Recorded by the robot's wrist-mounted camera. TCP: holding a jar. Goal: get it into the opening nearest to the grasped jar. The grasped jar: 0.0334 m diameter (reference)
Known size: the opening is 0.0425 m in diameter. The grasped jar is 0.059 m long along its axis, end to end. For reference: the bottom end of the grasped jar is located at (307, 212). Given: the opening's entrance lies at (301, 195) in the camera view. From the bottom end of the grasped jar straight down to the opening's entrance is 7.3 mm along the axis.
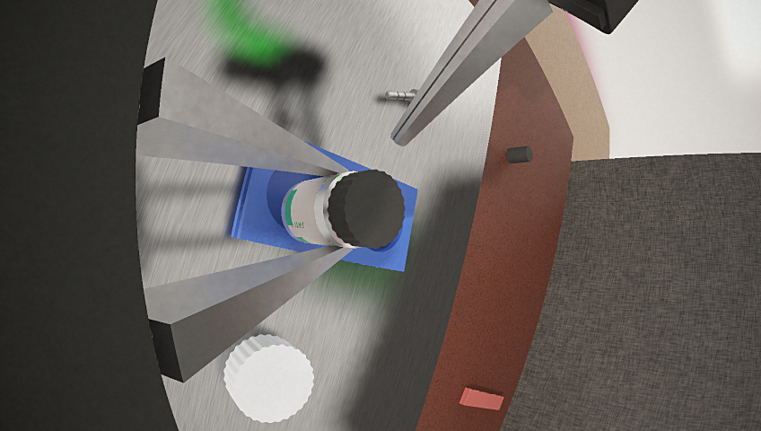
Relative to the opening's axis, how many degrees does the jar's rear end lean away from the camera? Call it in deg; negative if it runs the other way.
0
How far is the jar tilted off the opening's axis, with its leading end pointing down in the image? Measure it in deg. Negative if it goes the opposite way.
1
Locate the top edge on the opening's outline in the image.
(299, 157)
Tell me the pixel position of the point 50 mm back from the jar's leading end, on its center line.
(363, 209)
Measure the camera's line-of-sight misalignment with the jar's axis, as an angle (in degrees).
28°
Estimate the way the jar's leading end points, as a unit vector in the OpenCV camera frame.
[-0.66, 0.00, 0.75]
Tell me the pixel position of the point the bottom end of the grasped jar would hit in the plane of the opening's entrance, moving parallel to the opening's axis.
(301, 212)
